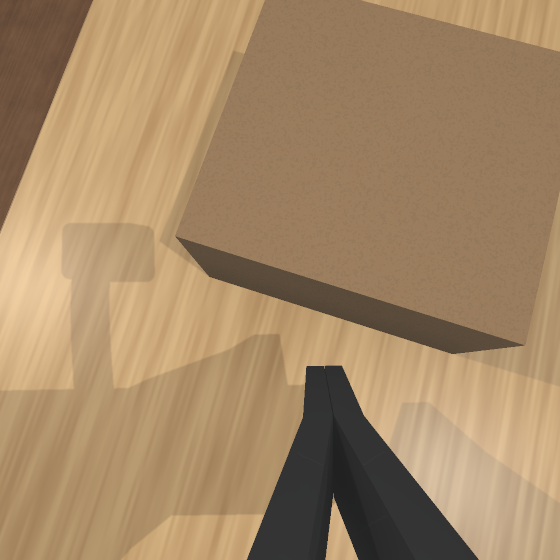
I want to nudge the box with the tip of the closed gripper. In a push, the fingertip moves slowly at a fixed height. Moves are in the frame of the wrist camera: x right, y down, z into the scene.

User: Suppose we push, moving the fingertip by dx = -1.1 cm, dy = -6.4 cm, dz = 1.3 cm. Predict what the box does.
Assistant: It slides, and turns clockwise by about 25° (seen from above).

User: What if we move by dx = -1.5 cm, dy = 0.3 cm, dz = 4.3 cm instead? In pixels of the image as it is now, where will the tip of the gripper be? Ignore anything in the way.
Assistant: (274, 381)

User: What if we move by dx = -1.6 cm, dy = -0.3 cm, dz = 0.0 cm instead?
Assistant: (271, 392)

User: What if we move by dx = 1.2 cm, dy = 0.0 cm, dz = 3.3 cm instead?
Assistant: (348, 378)

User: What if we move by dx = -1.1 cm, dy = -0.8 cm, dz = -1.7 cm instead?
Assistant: (287, 388)

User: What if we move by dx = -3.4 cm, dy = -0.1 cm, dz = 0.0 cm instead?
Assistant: (210, 396)

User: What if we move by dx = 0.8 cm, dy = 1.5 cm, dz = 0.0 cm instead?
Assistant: (351, 452)

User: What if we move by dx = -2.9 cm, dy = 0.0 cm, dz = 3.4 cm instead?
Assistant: (237, 377)

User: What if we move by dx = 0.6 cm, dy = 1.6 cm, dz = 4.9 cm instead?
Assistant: (327, 410)
